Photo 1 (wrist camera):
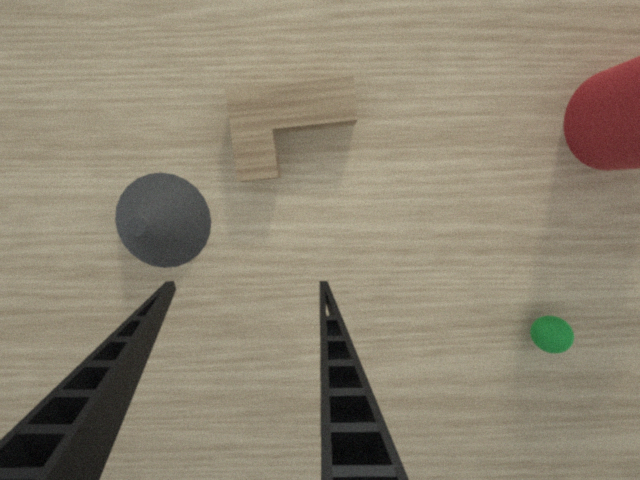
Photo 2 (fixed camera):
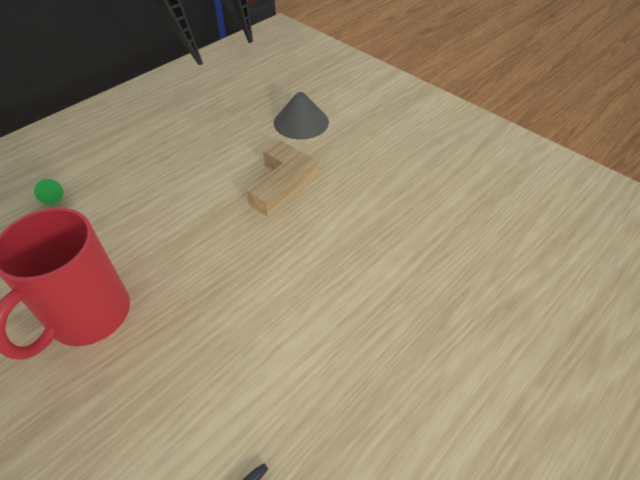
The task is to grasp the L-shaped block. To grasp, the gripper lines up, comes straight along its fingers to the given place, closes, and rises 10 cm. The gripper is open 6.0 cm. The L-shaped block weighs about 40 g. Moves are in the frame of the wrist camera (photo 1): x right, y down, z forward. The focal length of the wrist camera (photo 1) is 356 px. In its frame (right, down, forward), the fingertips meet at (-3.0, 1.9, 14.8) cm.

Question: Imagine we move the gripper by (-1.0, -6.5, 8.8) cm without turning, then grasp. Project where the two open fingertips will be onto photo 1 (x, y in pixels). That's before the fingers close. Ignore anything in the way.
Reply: (213, 170) and (303, 170)

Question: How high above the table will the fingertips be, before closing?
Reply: 2.2 cm

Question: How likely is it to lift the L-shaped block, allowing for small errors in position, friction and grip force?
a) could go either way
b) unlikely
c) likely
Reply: a
